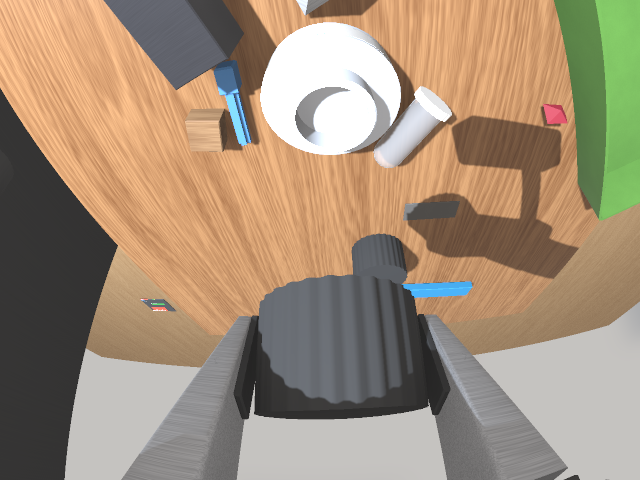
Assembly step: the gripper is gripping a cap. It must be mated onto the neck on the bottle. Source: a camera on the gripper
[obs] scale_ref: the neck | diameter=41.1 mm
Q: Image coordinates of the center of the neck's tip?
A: (332, 119)
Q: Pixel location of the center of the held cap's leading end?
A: (337, 310)
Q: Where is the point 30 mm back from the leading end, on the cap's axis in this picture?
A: (341, 410)
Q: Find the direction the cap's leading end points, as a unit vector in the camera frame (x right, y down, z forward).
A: [-0.02, -0.83, 0.56]
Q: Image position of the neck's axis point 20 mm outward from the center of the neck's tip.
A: (333, 145)
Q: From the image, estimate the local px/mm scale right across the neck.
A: 2.2
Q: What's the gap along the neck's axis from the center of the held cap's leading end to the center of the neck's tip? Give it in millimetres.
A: 87.0 mm
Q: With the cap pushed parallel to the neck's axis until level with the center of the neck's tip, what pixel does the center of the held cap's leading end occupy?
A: (330, 135)
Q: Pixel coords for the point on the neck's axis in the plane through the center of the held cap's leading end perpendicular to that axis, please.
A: (341, 296)
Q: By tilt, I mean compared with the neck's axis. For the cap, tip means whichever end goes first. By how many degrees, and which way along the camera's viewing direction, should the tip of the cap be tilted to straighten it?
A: 2° away from the camera
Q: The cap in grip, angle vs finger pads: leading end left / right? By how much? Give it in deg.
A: Left, 1°
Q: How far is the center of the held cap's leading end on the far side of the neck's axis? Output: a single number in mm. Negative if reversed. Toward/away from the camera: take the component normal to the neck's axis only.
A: 9.5
